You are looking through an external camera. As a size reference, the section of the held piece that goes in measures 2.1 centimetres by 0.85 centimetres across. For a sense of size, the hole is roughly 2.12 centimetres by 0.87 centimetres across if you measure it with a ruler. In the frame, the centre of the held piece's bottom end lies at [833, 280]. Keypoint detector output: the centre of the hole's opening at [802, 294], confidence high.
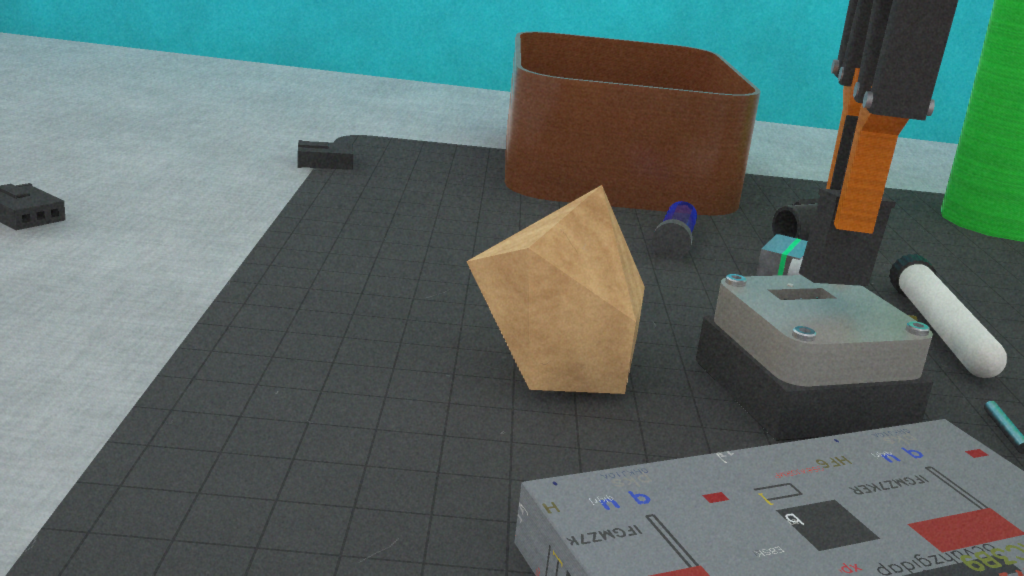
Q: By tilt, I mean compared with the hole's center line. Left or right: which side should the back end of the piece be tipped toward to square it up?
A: Left

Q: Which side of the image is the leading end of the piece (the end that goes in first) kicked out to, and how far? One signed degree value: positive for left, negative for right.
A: 3°

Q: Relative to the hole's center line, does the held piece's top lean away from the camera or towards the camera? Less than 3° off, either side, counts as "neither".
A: Away

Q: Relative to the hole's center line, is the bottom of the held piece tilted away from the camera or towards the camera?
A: Towards

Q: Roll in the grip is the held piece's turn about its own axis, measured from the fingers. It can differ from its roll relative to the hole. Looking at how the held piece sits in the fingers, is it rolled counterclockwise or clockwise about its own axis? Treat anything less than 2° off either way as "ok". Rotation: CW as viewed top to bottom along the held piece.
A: Counterclockwise

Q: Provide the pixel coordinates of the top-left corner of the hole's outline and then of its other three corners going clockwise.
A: [767, 289], [822, 288], [837, 298], [780, 300]

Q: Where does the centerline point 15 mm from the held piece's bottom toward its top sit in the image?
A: [846, 235]

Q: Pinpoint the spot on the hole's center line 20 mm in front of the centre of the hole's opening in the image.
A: [814, 236]

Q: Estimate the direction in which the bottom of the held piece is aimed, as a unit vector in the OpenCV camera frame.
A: [-0.17, 0.93, 0.32]

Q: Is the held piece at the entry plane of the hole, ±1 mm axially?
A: No

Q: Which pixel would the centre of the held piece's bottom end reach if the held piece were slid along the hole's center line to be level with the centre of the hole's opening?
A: [827, 302]
